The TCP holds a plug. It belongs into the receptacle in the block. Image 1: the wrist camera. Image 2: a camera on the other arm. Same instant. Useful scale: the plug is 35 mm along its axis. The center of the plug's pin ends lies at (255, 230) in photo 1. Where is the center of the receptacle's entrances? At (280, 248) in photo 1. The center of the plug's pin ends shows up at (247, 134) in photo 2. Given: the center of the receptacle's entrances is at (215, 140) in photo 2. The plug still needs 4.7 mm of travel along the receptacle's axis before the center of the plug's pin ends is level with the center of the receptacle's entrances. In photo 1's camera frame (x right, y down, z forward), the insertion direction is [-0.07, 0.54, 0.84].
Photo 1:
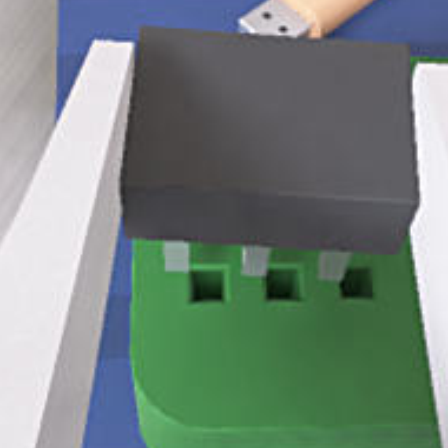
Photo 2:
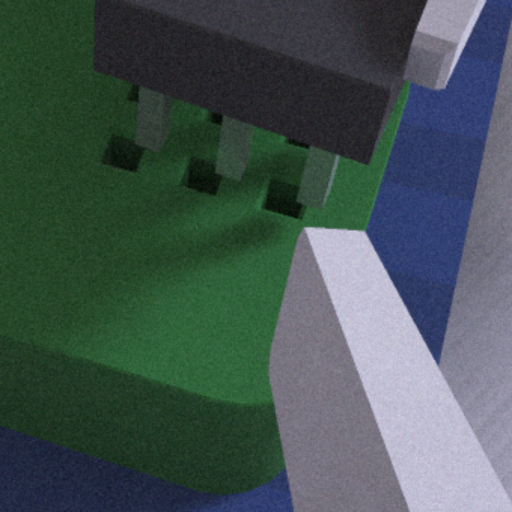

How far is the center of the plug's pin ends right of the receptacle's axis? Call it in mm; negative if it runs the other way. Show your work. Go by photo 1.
Bottom at (255, 230), receptacle at (280, 248)
Gap along the axis ≈ 4.7 mm
Pushed straight in, it lands at (253, 243)
Its miss has a component of 27.9 px left
Scale that way ≈ 6.07 px/mm
Offset = 27.9 / 6.07 = 4.6 mm
=> -4.6

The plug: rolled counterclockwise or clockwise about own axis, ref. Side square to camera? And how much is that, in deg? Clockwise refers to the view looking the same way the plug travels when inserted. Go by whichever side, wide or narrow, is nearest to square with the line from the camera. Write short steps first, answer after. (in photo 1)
Across its bottom, its midline runs from (169, 225) to (340, 236)
Square to the camera, that would run from (170, 218) to (340, 243)
So it's rolled about 6° counterclockwise
=> 6 deg counterclockwise

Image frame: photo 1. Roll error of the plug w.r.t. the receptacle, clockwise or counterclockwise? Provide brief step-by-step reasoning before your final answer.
Across its bottom, its midline runs from (169, 225) to (340, 236)
Matched to the receptacle, that would run from (168, 231) to (340, 230)
So it's rolled about 5° clockwise
=> clockwise

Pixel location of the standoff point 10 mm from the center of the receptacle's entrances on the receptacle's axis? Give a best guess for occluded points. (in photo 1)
(286, 220)

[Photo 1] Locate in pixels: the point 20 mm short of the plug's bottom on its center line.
(264, 167)

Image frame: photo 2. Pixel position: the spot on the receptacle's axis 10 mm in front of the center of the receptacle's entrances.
(221, 98)

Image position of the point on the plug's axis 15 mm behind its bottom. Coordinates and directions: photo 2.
(259, 68)

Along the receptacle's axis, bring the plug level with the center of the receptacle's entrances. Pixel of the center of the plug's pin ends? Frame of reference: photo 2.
(243, 153)

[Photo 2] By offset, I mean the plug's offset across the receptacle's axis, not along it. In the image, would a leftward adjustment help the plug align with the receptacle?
Yes
